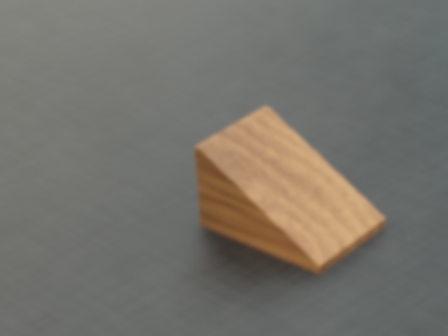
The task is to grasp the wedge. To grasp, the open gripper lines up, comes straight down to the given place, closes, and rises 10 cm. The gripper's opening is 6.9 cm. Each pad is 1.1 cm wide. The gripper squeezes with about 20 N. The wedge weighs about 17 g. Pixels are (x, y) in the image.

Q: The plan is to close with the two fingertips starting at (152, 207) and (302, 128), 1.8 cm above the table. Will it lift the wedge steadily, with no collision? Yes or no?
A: Yes
